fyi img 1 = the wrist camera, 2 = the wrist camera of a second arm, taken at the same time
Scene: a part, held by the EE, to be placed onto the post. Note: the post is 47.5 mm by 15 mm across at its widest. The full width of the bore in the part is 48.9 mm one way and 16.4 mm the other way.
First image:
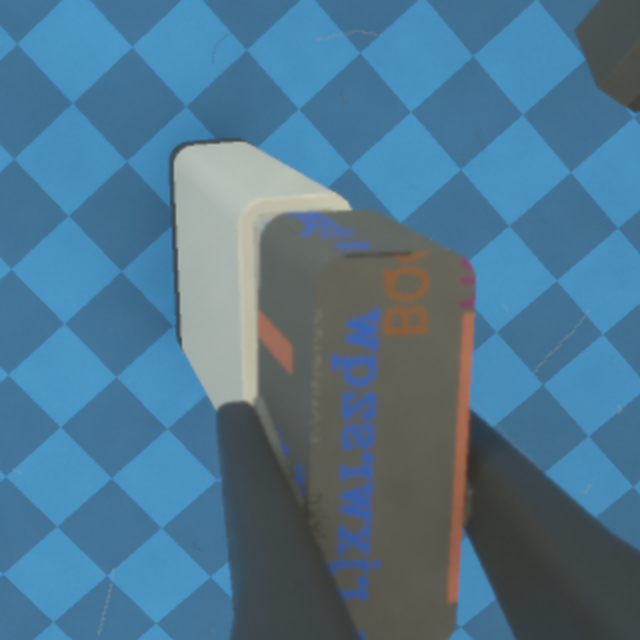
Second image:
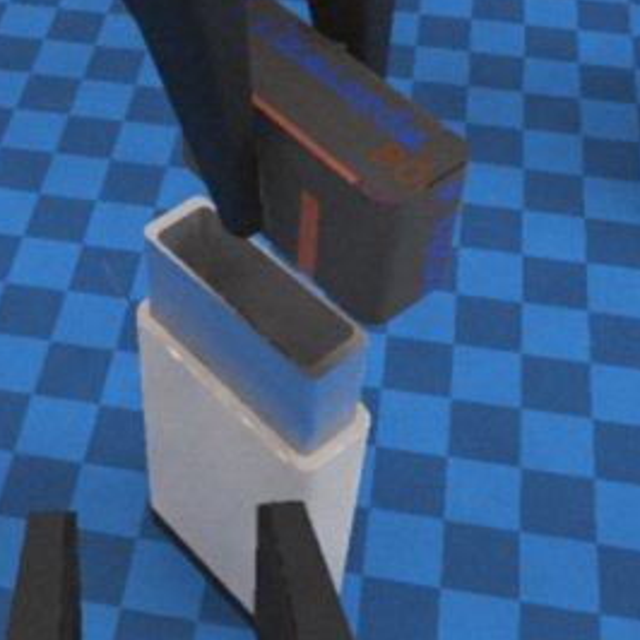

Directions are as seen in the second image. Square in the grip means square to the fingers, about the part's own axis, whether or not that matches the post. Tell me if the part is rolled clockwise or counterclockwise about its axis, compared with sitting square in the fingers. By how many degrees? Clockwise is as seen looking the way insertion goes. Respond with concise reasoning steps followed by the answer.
Across its leading end, its midline runs from (265, 240) to (348, 189)
Square in the fingers, that would run from (267, 241) to (347, 188)
So it's rolled about 3° clockwise
Answer: clockwise, 3°
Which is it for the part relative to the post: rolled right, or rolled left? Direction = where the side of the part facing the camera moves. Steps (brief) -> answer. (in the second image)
Across its leading end, its midline runs from (265, 240) to (348, 189)
Matched to the post, that would run from (267, 241) to (347, 188)
So it's rolled about 3° left
Answer: left
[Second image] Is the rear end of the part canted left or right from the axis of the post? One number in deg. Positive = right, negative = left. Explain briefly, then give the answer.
Leading end at (307, 214)
20 mm back along its center line: (314, 129)
If it were straight, that would be at (315, 128)
The difference has a component of 1.1 px left
At about 6.28 px/mm, that's 1.1 / 6.28 = 0.2 mm
Its rear end leans asin(0.2 / 20) = 1° that way, so its leading end points right
Answer: -1
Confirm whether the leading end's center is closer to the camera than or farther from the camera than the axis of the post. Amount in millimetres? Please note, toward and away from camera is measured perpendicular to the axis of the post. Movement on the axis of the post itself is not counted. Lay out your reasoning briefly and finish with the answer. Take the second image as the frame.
The second image: leading end at (307, 214), post at (252, 282)
The first image: leading end at (322, 388), post at (336, 384)
Let g be the gap along the axis, d the offset away from the second image's camera, and s the offset to the right in the second image
s ≈ 9.1 mm
In the second image it looks 12.0 mm out along the axis: 0.65 g + 0.76 d - 0.02 s = 12.0
In the first image it looks -1.9 mm across the axis (right is positive): -0.99 d - 0.11 s = -1.9
Solving: g = 17.7 mm, d = 0.9 mm
Answer: farther, 0.9 mm
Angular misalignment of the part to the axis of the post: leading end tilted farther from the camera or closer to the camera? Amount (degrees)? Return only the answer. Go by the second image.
farther, 1°
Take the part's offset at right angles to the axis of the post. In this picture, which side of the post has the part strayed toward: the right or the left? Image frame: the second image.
It has strayed toward the right.
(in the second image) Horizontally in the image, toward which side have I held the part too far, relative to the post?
The right.
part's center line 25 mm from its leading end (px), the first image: (379, 450)
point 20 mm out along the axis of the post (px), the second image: (255, 206)
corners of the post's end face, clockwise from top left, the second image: (139, 229), (199, 193), (374, 338), (312, 384)
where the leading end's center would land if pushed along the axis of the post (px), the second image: (302, 281)
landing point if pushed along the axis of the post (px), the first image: (292, 352)
